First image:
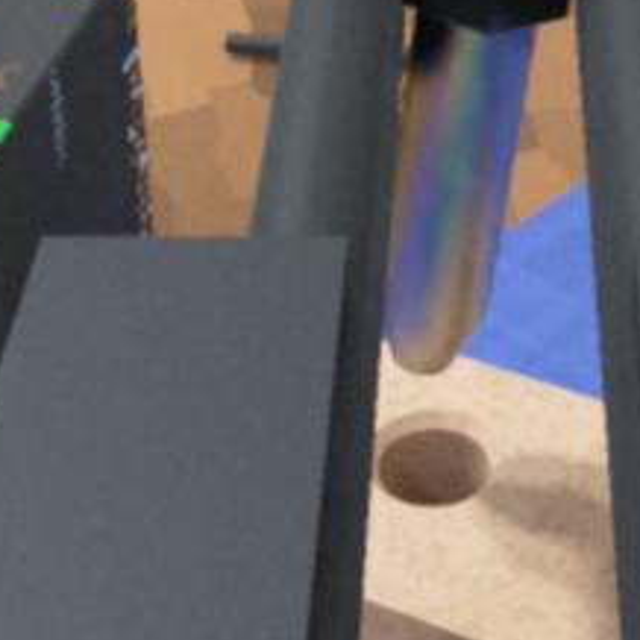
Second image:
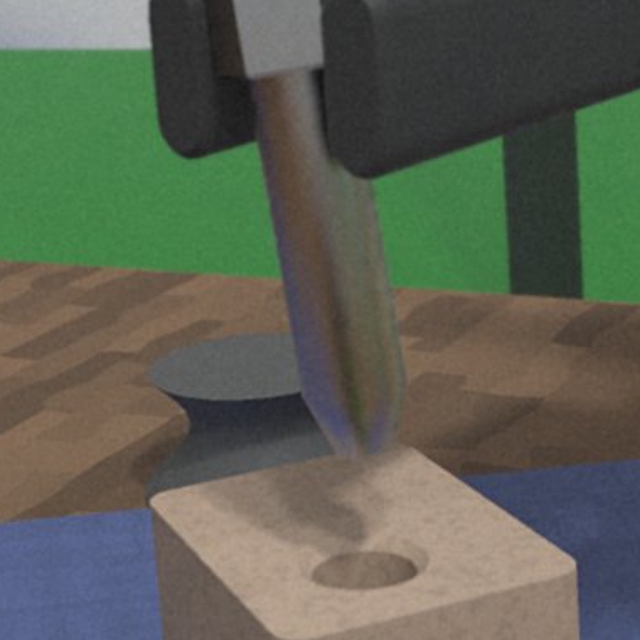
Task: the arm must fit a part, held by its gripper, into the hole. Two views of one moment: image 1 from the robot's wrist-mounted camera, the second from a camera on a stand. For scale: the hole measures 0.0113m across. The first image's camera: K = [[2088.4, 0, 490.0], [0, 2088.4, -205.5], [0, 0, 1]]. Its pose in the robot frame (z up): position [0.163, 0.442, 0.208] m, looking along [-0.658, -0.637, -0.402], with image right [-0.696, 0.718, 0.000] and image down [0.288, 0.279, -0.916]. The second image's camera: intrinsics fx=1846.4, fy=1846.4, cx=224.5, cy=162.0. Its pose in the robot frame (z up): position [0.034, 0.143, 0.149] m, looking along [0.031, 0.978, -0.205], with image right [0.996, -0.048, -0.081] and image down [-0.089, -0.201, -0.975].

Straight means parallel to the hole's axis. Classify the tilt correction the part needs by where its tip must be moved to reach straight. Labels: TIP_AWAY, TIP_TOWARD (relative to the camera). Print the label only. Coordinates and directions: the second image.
TIP_AWAY
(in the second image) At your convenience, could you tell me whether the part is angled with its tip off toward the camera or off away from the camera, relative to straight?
Toward
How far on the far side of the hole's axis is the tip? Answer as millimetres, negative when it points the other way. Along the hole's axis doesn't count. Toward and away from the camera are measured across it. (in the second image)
0
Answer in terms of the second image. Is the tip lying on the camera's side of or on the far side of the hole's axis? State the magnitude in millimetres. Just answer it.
0 mm
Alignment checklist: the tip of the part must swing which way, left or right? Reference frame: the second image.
left
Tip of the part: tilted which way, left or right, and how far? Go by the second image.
6° to the right
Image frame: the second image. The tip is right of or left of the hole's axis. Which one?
right
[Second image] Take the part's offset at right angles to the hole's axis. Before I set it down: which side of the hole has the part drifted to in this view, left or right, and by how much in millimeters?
Right, 1 millimeter
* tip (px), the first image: [422, 354]
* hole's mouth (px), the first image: [433, 456]
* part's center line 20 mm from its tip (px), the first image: [450, 182]
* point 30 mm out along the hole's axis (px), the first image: [430, 201]
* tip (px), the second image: [365, 448]
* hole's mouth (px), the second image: [363, 561]
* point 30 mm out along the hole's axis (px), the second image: [344, 289]
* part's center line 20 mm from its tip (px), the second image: [332, 262]
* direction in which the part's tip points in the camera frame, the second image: [0.18, 0.98, 0.10]
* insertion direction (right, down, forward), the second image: [0.08, 0.98, 0.20]
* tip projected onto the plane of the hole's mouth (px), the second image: [373, 562]
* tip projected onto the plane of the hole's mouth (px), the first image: [423, 459]
